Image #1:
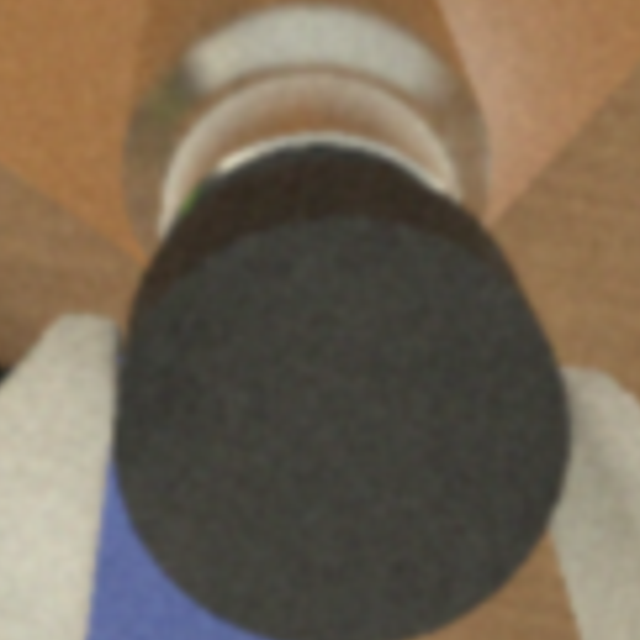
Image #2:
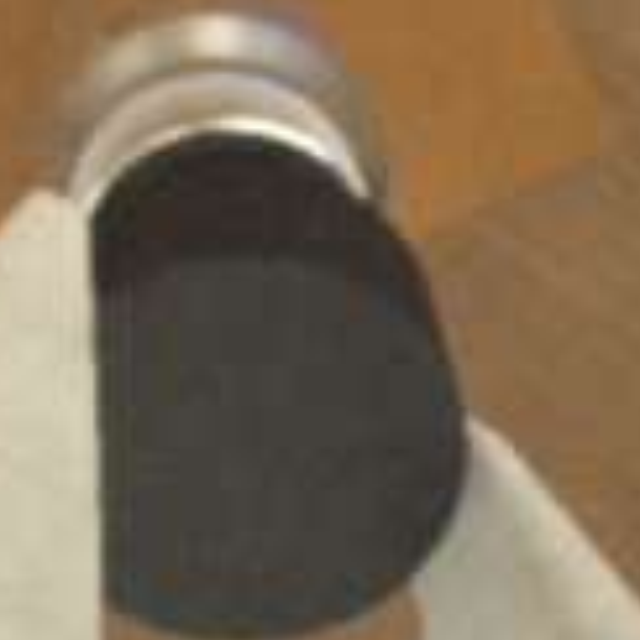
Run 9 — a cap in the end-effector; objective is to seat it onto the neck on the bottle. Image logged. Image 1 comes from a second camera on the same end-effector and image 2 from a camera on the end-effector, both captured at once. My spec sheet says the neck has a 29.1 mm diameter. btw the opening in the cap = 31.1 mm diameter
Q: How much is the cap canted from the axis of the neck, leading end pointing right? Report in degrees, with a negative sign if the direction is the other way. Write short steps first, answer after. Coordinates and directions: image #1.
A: Leading end at (328, 353)
10 mm back along its center line: (335, 402)
If it were straight, that would be at (335, 417)
The difference has a component of 1.9 px right
At about 13.01 px/mm, that's 1.9 / 13.01 = 0.1 mm
Its rear end leans asin(0.1 / 10) = 1° that way, so its leading end points left
So: -1
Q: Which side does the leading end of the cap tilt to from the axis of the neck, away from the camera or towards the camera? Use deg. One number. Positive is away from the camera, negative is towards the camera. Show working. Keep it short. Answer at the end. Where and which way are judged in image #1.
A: If it were straight, the cap would be seen about 29° from end-on
It's seen about 22° from end-on
Its rear end leans 29 - 22 = 7° towards the camera, so its leading end points away from the camera
So: 7
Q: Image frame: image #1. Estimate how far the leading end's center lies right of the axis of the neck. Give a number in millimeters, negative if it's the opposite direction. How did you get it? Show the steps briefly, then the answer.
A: Leading end at (328, 353), neck at (317, 285)
Gap along the axis ≈ 13.3 mm
Pushed straight on, it lands at (320, 280)
Its miss has a component of 2.9 px right
Scale that way ≈ 11.08 px/mm
Offset = 2.9 / 11.08 = 0.3 mm
So: 0.3
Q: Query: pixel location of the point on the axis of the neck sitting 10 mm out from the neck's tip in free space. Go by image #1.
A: (323, 338)
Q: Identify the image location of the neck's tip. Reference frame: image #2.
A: (227, 273)
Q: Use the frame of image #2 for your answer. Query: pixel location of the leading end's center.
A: (235, 339)
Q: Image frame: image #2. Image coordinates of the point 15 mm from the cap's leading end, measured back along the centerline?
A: (240, 445)
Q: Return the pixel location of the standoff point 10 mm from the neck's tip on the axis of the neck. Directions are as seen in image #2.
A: (236, 318)
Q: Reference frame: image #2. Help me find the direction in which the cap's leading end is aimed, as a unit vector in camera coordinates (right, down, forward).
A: [0.02, -0.29, 0.96]
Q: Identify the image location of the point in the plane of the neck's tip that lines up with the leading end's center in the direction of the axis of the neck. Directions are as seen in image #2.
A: (223, 276)
